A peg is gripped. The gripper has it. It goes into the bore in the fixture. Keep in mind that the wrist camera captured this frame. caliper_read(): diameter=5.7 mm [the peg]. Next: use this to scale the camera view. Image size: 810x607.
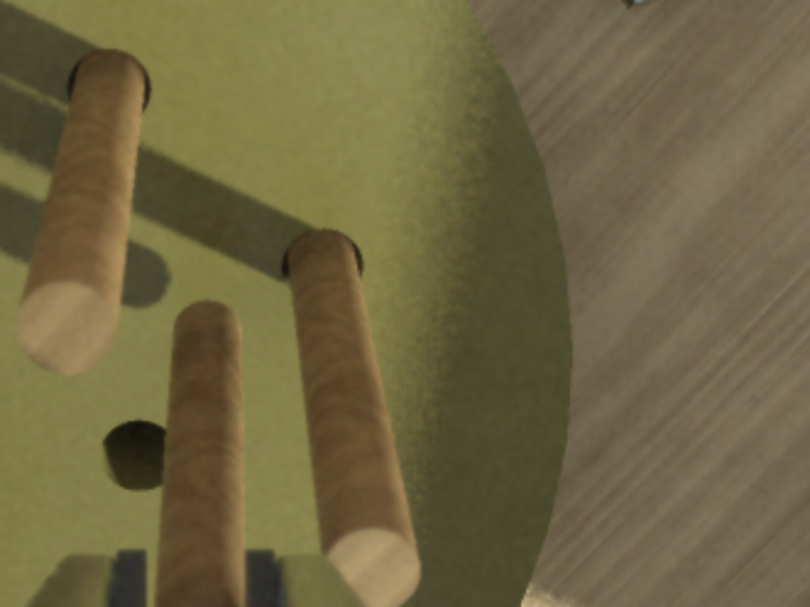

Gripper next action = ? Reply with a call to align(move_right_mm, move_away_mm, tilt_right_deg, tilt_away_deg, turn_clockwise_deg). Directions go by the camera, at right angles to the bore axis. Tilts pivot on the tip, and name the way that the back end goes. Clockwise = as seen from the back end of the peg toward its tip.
align(-5.3, 14.0, 1, -2, 0)
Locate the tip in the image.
(207, 331)
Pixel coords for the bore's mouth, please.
(139, 455)
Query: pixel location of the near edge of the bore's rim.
(140, 420)
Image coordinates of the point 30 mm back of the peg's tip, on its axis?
(201, 533)
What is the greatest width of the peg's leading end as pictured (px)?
69 px
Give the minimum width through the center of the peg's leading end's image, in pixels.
62 px
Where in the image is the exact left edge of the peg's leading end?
(173, 330)
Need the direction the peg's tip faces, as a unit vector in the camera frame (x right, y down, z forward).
[0.02, -0.30, 0.95]
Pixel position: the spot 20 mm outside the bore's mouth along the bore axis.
(129, 584)
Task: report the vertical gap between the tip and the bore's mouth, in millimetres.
4.5 mm
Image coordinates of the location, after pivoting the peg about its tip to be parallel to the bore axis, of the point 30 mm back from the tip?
(207, 522)
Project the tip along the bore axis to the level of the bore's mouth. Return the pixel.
(207, 309)
